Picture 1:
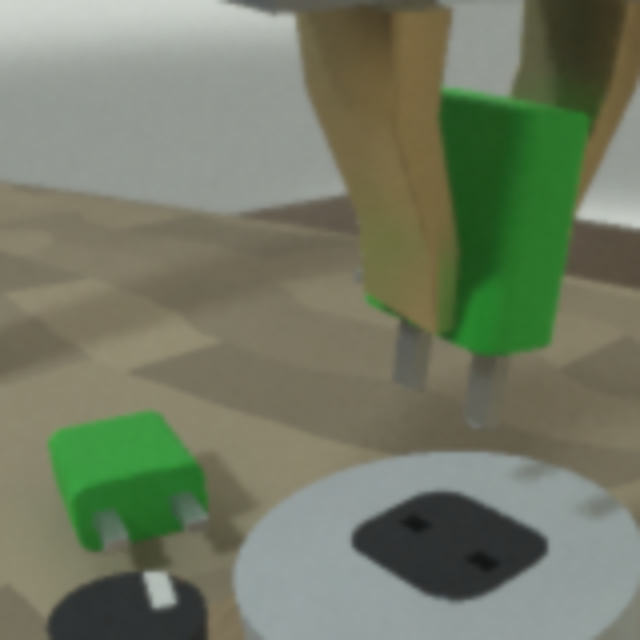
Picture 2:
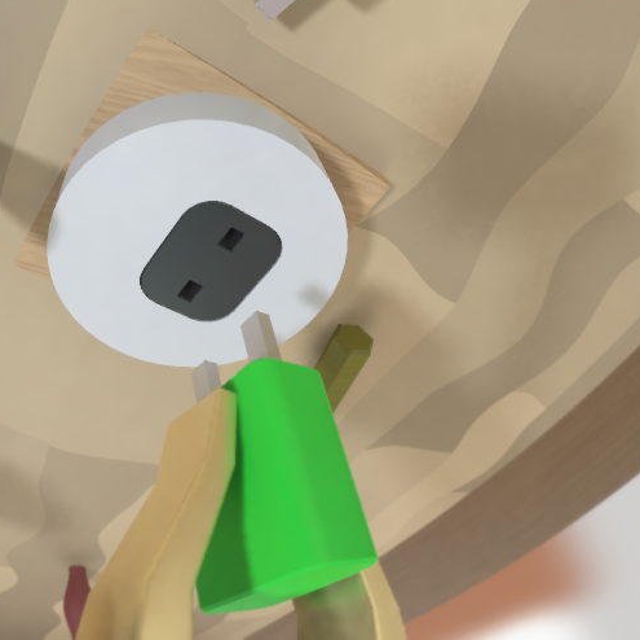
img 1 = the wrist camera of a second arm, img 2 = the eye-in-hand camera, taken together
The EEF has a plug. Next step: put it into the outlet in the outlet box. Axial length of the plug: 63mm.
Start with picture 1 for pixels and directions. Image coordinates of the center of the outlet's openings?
(448, 540)
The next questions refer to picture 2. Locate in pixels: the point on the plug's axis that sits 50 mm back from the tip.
(272, 535)
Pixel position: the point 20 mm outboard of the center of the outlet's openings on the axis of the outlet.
(214, 311)
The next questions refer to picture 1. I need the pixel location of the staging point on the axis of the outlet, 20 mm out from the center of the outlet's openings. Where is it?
(441, 461)
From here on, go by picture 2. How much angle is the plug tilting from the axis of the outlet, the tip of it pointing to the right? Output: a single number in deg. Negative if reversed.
-5
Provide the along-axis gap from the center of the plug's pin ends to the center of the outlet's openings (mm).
32 mm
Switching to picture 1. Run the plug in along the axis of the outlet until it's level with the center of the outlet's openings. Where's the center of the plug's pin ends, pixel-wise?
(452, 535)
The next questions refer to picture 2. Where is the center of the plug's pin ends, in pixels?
(227, 343)
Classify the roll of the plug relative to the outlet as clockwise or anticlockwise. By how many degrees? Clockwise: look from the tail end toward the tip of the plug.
0°
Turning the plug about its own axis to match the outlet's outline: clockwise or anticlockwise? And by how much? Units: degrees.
0°
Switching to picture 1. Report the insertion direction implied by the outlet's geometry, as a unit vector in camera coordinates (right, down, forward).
[0.05, 0.91, 0.42]
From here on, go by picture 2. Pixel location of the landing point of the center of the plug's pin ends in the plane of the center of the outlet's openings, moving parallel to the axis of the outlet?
(218, 267)
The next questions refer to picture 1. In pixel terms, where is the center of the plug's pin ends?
(443, 404)
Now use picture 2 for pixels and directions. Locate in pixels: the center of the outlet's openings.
(210, 266)
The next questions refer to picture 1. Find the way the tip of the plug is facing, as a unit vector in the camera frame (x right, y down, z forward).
[-0.14, 0.92, 0.36]
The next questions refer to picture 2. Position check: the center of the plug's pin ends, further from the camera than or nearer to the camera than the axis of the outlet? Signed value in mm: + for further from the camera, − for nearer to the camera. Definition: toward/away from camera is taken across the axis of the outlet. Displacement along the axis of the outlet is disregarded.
1
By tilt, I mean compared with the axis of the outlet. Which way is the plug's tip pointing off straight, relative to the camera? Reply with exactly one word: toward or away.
toward
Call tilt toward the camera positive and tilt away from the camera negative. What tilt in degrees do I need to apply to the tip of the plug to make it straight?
-10°
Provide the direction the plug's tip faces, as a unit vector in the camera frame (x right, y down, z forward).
[-0.21, -0.75, 0.63]
